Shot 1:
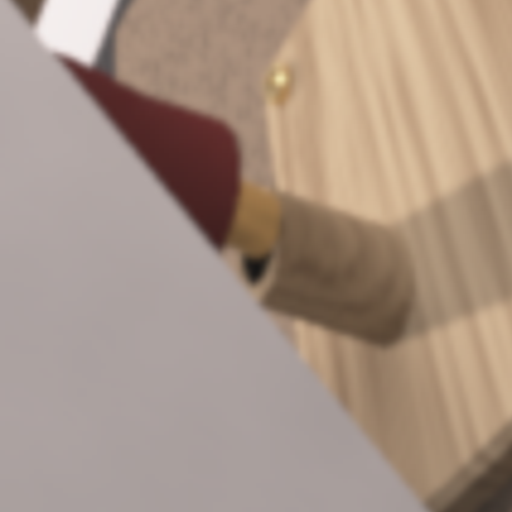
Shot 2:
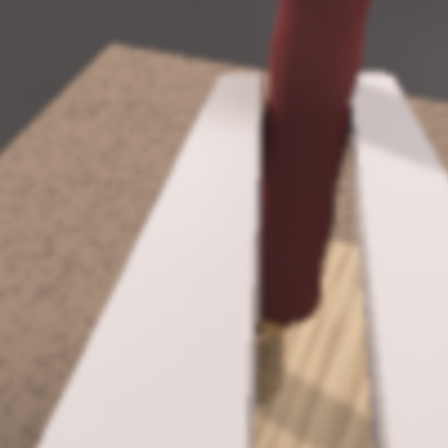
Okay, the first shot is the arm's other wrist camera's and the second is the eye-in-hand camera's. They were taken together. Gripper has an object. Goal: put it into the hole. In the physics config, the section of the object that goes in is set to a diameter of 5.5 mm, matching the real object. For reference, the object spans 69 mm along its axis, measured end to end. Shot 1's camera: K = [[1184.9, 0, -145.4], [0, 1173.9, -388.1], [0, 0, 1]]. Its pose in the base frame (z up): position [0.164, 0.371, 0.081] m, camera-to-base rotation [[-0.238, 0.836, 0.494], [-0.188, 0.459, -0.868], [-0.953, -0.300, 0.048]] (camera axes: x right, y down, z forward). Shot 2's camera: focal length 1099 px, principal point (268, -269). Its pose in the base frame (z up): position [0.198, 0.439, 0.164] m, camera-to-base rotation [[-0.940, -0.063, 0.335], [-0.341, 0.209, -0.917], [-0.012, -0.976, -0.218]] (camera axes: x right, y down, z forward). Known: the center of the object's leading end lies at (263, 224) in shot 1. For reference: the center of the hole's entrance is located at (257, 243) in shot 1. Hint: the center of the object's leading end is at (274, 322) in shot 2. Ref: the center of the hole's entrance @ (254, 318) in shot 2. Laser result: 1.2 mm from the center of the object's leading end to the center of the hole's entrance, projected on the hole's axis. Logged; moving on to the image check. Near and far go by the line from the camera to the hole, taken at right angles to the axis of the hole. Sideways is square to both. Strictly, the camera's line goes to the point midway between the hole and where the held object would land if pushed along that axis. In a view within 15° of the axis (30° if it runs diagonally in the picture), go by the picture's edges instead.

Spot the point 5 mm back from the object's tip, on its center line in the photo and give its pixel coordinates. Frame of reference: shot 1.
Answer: (210, 202)

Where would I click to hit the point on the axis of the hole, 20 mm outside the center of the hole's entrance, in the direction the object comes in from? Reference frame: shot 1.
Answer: (36, 169)

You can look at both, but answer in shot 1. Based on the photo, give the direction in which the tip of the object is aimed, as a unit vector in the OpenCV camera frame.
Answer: [0.91, 0.41, 0.06]

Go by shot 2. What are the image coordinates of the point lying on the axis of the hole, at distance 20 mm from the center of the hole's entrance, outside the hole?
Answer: (252, 206)

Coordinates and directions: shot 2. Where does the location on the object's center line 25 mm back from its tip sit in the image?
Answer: (295, 189)

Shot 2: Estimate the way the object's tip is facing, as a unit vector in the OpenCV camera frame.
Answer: [-0.12, 0.95, 0.30]

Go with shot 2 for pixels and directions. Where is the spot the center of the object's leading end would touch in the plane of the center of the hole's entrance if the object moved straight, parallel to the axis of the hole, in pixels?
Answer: (274, 328)

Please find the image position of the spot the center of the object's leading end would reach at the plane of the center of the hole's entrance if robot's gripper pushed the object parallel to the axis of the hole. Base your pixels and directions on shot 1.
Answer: (276, 228)

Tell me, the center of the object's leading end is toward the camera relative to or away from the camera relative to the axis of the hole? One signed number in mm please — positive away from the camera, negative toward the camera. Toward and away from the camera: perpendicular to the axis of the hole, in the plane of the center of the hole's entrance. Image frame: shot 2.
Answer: -2

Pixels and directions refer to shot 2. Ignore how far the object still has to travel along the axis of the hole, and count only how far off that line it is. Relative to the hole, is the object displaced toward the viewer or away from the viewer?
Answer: Toward the viewer

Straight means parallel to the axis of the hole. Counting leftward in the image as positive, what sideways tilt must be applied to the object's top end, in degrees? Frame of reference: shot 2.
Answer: 8°

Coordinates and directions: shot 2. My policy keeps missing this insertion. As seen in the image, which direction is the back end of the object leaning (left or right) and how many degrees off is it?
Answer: Right, 8 degrees

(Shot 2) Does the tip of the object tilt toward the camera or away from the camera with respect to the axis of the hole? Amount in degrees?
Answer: 5 degrees away

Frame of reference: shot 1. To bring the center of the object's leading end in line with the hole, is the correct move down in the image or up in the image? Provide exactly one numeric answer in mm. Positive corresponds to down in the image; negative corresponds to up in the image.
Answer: 2
